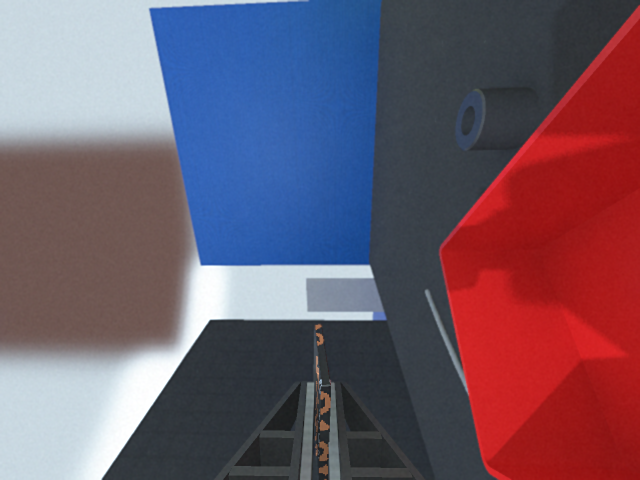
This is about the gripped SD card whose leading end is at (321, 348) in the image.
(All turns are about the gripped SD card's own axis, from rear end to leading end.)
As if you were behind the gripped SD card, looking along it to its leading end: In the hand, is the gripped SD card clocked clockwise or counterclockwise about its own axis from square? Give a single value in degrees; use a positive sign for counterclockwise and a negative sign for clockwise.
-5
